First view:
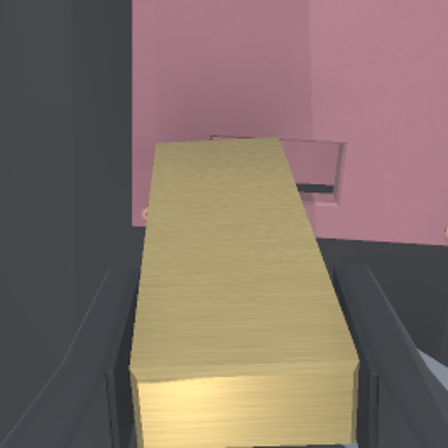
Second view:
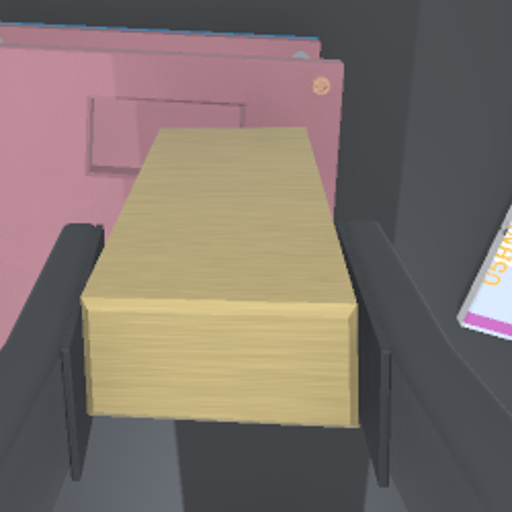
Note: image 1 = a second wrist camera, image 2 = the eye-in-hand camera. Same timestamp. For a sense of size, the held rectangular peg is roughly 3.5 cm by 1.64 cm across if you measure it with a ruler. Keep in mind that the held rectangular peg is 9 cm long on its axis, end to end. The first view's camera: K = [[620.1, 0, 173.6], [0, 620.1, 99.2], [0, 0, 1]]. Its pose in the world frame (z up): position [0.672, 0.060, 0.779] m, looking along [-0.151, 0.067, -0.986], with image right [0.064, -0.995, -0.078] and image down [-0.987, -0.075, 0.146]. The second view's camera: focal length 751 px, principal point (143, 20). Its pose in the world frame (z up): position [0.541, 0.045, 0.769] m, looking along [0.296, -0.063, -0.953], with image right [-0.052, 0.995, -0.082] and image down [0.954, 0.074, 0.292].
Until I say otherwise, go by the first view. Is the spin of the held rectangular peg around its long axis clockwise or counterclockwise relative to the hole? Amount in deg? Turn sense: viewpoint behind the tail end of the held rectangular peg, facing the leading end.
Counterclockwise, 5°
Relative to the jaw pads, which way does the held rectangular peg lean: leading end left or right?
Left
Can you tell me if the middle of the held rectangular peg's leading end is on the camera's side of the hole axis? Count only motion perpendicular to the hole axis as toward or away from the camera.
Yes
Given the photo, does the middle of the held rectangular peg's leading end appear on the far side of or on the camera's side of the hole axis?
Camera's side
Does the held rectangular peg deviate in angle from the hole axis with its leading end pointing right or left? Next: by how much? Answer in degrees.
Left, 4°
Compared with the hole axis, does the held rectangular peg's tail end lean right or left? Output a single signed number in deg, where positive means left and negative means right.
-4
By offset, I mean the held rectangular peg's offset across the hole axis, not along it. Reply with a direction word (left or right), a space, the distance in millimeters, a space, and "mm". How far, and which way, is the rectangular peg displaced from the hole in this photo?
left 16.7 mm
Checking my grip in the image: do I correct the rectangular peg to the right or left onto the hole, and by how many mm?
Right, 16.7 mm
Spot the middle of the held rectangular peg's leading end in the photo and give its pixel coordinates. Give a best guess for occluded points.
(217, 164)
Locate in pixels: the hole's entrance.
(275, 171)
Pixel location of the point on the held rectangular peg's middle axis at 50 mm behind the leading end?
(228, 262)
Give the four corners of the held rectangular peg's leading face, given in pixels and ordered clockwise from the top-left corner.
(160, 145), (273, 139), (274, 183), (163, 188)
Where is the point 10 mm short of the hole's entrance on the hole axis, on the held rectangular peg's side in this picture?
(277, 186)
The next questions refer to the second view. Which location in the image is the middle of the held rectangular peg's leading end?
(233, 159)
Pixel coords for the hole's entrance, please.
(164, 140)
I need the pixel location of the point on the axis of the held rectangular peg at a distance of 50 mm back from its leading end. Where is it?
(226, 240)
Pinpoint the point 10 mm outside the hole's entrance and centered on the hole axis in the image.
(162, 152)
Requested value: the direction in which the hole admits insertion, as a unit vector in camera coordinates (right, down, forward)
[0.08, -0.12, 0.99]
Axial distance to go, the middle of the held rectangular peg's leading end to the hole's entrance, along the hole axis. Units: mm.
3.2 mm
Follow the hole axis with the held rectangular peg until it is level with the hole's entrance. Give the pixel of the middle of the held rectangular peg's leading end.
(232, 155)
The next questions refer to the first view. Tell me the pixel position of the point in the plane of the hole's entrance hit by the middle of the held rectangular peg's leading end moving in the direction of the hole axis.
(218, 159)
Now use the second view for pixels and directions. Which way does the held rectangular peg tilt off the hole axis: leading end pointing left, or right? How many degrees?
Right, 4°
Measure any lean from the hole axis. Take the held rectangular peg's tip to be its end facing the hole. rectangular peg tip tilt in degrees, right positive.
4
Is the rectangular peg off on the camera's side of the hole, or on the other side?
the other side
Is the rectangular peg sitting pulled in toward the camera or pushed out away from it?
Pushed out away from the camera, 3.4 mm.
